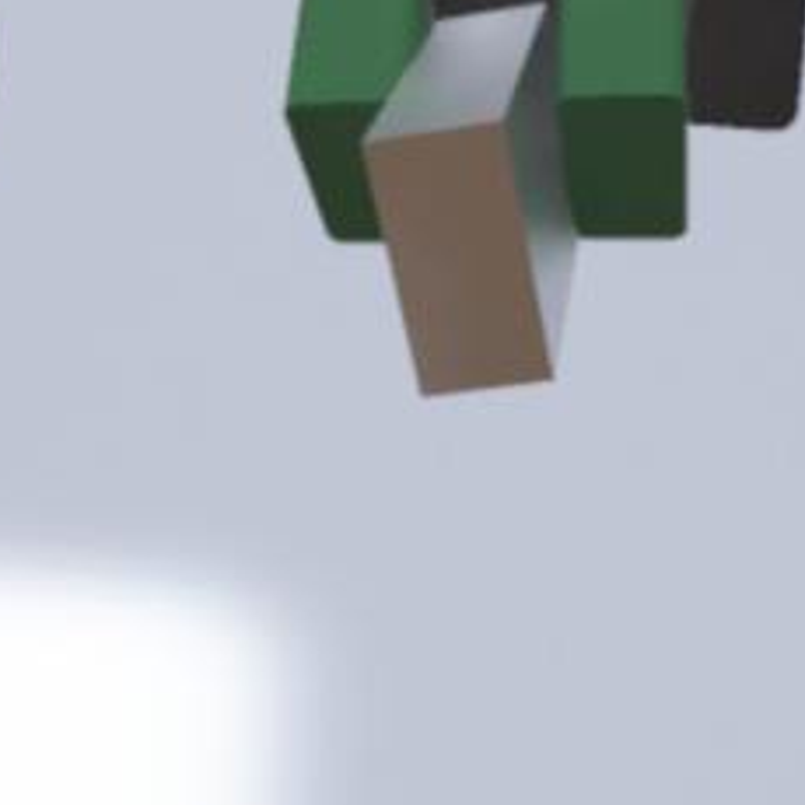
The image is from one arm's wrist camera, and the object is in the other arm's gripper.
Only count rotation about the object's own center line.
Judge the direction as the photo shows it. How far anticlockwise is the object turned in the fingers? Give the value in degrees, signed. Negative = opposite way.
8
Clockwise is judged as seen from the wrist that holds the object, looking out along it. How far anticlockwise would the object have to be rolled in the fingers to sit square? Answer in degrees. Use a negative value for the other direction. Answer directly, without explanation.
8
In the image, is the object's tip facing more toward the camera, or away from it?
toward
